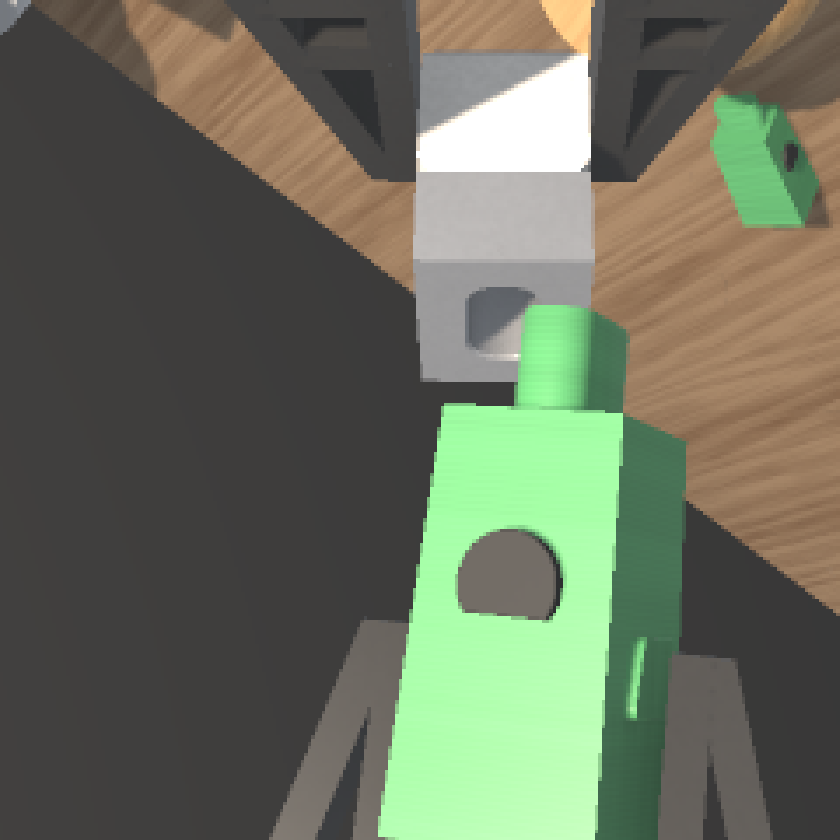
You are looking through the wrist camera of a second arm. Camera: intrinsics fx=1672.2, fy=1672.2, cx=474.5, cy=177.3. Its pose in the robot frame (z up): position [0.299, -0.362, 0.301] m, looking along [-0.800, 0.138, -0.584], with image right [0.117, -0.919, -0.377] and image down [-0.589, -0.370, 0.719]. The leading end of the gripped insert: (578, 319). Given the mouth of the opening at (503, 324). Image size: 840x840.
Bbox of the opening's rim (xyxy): [468, 288, 537, 357]
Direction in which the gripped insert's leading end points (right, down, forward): [0.11, -0.96, 0.25]
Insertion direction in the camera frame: [0.01, -0.82, 0.57]
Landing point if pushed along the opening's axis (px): (576, 227)
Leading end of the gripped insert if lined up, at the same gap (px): (502, 410)
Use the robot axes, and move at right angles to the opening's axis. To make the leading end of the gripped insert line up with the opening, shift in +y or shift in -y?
+y
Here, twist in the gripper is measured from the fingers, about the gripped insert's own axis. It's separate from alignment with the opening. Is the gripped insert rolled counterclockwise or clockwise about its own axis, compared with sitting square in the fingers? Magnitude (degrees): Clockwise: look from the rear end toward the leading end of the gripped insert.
Counterclockwise, 16.9°
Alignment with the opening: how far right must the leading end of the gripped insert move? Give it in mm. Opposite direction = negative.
-6.3
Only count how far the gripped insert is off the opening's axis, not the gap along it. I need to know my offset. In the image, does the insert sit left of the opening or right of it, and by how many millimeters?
Right of it, 6.3 mm
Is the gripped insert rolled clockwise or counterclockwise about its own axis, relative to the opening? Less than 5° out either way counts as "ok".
Counterclockwise
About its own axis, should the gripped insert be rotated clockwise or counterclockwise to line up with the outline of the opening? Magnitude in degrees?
Clockwise, 22.2°
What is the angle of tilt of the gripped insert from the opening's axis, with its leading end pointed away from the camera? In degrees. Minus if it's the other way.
-20.0
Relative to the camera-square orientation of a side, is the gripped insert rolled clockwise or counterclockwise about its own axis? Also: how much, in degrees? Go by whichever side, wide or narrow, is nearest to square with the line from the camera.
Counterclockwise, 21.6°
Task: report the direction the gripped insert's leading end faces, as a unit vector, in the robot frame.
[0.38, 0.29, -0.88]
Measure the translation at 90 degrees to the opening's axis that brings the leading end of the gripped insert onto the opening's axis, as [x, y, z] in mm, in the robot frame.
[-16.6, 3.8, 0.9]
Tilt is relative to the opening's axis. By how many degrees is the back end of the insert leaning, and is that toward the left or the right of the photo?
6.0°, toward the left.
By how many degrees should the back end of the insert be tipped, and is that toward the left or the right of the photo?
6.0°, toward the right.
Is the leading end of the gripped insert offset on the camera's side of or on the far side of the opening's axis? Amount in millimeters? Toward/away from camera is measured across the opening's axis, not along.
Camera's side, 15.8 mm
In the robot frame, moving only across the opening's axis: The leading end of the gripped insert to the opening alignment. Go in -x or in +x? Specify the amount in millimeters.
-x, 16.6 mm
